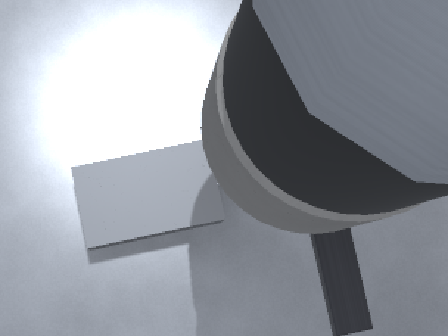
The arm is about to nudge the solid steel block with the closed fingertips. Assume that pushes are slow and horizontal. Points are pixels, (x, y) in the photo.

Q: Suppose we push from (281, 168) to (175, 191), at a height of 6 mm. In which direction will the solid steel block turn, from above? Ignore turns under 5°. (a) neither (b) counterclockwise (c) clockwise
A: a
